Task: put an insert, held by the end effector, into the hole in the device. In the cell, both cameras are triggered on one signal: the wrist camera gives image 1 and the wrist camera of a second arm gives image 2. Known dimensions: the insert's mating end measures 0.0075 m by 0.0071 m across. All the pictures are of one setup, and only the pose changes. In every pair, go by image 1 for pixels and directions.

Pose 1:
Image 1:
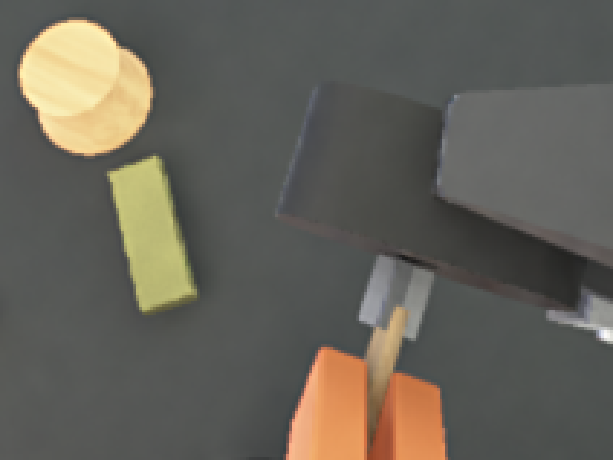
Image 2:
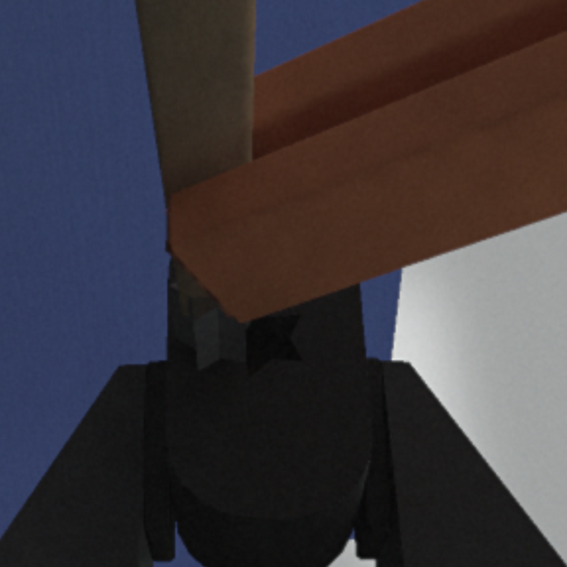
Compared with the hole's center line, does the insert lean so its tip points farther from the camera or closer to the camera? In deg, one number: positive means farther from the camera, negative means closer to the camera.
-1
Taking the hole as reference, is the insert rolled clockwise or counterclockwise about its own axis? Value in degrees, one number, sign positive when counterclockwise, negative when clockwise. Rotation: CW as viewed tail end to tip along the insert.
-7
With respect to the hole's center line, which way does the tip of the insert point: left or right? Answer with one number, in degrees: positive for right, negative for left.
2
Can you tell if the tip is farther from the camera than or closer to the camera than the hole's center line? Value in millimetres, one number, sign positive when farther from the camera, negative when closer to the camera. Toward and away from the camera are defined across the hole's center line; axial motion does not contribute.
5

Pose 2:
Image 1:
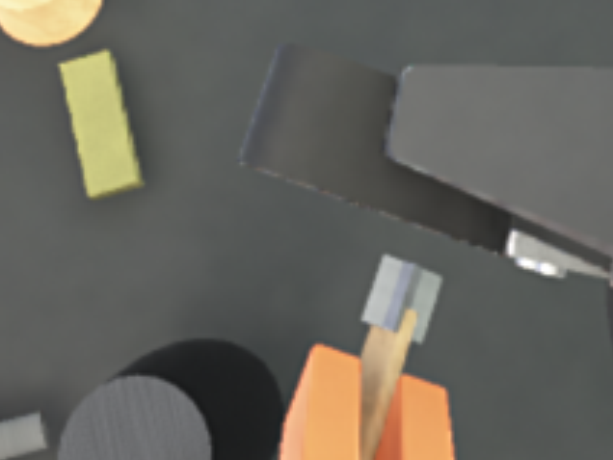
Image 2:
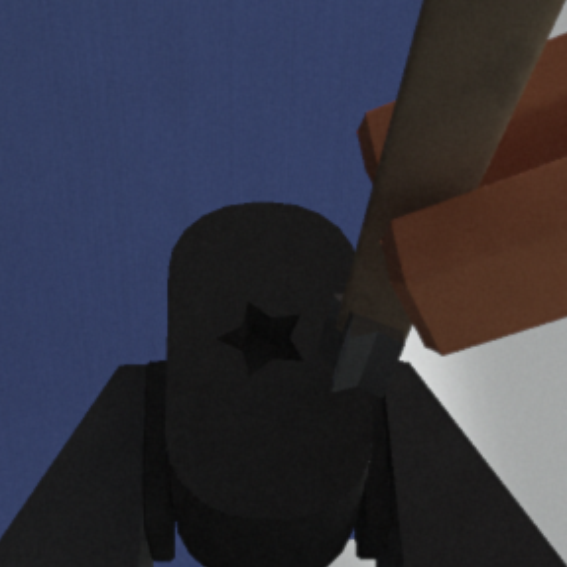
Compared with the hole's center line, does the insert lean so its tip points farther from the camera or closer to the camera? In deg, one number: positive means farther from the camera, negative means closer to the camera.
7
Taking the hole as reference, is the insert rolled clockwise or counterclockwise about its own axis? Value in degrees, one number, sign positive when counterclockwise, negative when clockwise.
-23
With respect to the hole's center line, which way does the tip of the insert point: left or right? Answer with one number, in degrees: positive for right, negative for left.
1
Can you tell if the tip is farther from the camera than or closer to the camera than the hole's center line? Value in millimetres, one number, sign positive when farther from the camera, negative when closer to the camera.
-6

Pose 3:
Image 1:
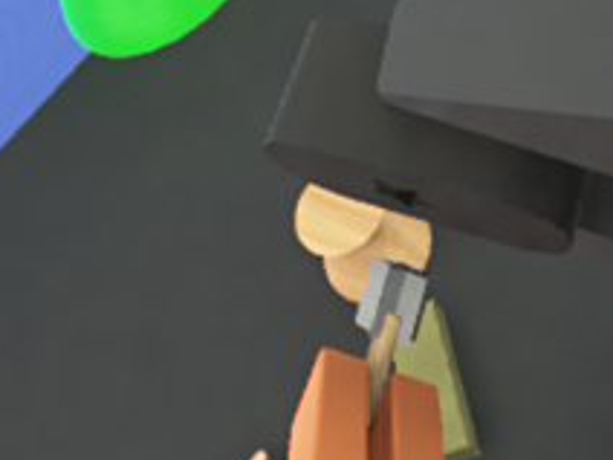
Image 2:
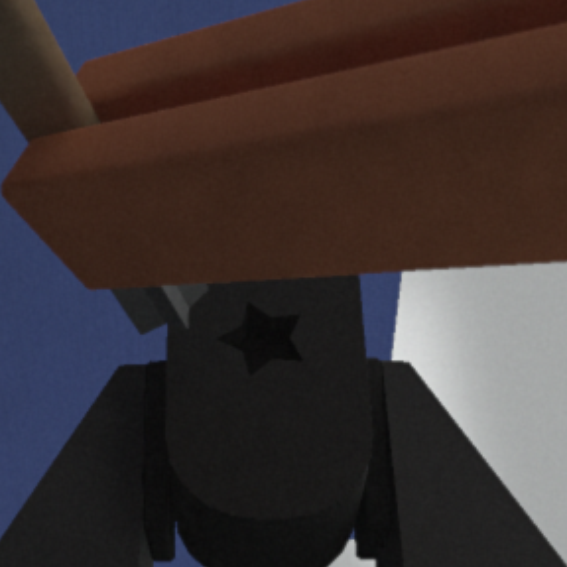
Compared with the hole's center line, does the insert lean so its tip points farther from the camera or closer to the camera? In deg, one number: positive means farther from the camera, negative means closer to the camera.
-19
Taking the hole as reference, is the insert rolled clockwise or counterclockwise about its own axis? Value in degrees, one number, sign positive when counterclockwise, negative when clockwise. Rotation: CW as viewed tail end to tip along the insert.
-25
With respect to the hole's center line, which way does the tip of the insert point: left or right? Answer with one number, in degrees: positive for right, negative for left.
-2
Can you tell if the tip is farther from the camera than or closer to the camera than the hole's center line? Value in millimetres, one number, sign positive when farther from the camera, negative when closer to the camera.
8
